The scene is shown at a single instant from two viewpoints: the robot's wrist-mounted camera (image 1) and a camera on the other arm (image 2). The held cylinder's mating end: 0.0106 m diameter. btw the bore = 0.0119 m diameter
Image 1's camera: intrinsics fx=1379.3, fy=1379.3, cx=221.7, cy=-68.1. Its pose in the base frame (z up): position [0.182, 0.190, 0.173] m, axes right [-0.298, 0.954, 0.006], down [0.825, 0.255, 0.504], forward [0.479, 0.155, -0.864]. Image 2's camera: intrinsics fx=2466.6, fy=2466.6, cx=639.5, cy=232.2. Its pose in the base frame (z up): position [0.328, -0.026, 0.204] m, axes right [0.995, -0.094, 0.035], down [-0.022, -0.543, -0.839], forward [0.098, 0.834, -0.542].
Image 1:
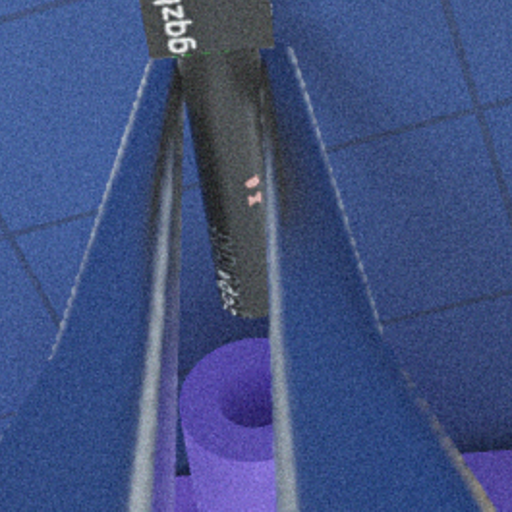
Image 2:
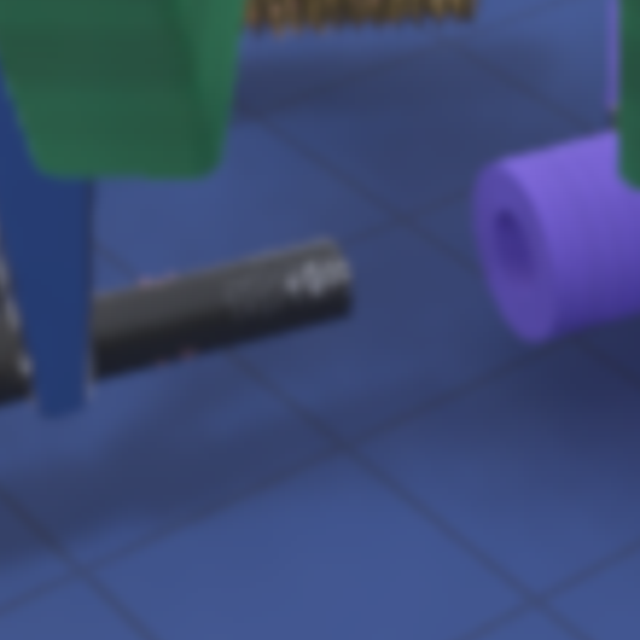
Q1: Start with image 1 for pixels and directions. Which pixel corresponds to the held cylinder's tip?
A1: (254, 290)

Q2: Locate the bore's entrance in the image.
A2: (256, 396)

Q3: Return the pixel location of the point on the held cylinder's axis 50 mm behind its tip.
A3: (211, 12)

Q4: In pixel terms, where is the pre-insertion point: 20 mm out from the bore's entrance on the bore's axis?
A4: (242, 304)

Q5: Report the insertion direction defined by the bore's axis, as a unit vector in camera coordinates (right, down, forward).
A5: [0.11, 0.86, 0.50]

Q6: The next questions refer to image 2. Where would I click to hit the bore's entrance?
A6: (513, 253)

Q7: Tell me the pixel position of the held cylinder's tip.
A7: (336, 279)

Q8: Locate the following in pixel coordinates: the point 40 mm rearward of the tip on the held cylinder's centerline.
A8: (33, 354)

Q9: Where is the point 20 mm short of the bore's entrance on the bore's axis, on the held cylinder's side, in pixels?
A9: (375, 290)

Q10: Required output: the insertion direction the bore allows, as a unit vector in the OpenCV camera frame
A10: [0.87, -0.24, 0.43]

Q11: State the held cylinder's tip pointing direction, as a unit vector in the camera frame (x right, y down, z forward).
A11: [0.87, -0.22, 0.45]

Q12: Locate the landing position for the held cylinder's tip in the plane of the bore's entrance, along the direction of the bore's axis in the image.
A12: (506, 233)

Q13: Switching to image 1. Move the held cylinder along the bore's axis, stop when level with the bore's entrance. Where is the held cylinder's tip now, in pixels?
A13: (270, 404)

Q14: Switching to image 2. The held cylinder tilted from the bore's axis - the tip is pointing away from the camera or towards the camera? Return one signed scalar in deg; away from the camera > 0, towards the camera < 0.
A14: 1.3

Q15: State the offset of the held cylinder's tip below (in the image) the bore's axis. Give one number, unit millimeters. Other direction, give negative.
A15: -3

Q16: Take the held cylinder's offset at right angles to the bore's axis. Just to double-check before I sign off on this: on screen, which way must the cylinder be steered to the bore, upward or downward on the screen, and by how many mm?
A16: Downward, 3 mm

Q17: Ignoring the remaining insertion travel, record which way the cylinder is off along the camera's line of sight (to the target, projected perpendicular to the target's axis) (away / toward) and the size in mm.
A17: Away, 1 mm

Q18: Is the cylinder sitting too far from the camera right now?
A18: Yes
